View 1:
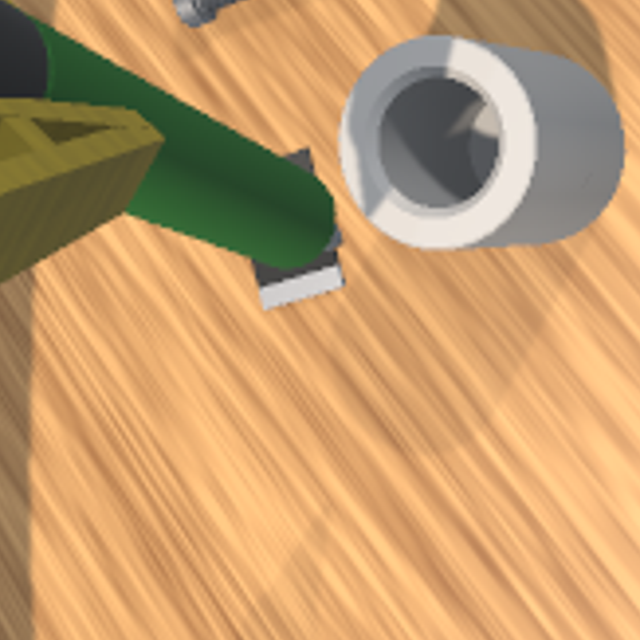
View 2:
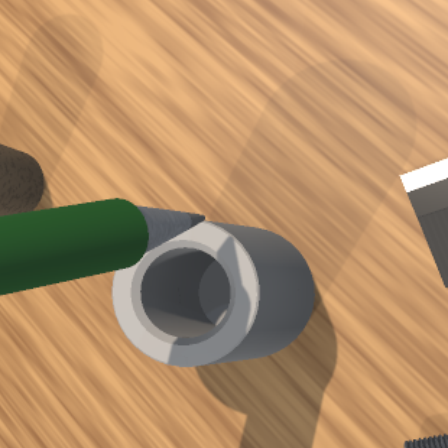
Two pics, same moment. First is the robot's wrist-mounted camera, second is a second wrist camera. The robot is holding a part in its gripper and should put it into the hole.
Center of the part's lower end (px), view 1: (339, 241)
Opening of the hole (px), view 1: (432, 142)
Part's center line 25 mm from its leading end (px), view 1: (290, 219)
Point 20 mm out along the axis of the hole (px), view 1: (370, 138)
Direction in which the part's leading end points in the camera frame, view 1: [0.40, 0.21, 0.89]
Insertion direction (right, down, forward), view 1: [0.61, 0.06, 0.79]
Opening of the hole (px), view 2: (181, 292)
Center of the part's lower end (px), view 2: (202, 217)
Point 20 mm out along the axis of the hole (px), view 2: (141, 292)
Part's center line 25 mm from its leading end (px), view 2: (123, 232)
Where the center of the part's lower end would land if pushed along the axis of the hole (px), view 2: (223, 220)
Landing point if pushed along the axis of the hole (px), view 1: (375, 239)

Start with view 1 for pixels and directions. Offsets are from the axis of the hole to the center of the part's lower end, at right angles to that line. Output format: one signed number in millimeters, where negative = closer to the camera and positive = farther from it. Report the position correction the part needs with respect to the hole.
-9.8

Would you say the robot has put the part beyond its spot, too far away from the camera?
Yes

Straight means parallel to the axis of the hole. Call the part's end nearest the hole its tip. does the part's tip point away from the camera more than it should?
yes

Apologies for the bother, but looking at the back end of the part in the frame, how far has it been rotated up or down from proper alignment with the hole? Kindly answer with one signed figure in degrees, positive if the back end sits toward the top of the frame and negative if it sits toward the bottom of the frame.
+8°

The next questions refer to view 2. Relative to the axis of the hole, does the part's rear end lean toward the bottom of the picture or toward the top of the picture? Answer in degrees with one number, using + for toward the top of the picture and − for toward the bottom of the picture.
-10
